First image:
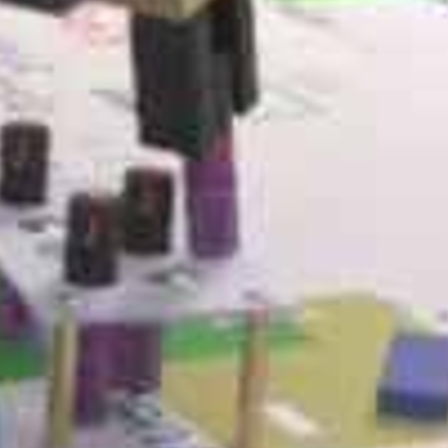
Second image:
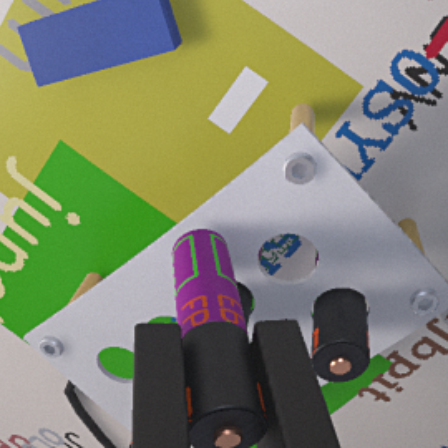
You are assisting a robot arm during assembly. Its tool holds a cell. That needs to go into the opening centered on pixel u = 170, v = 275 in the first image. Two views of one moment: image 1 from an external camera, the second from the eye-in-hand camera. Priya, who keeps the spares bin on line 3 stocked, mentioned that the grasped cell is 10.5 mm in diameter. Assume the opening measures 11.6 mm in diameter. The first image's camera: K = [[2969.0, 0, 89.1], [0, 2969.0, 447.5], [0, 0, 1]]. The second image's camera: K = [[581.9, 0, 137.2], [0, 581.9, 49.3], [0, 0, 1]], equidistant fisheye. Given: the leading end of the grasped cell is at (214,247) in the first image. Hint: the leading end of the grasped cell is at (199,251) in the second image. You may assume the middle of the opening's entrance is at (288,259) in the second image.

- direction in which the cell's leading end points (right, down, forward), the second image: [0.01, -0.23, 0.97]
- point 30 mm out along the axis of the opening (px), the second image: (274,368)
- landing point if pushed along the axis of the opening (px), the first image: (213,254)
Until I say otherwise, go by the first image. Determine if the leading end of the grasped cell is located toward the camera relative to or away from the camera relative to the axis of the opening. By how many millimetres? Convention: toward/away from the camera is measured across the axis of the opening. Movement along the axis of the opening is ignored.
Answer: away, 15 mm
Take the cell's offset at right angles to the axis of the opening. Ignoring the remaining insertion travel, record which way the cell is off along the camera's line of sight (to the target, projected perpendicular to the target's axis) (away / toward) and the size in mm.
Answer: Away, 15 mm
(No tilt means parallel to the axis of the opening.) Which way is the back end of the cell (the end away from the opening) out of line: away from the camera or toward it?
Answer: Toward it
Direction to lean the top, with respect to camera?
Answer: Away from the camera.
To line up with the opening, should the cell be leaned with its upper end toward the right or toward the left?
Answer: Its upper end should be leaned toward the right.
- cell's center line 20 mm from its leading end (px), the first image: (208,158)
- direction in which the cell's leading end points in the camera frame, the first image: [0.08, 0.81, 0.59]
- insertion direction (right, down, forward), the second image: [0.28, -0.21, 0.94]
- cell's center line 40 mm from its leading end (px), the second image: (224,410)
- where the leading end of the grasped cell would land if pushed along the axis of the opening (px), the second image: (201,247)
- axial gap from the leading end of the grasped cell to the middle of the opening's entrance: 1 mm
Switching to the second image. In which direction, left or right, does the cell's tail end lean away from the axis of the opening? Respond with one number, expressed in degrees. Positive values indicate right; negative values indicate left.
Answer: +16
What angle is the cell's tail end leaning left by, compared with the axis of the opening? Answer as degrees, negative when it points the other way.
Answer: -16
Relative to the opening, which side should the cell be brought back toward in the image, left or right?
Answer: Right
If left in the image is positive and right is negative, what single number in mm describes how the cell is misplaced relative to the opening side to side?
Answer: +17 mm
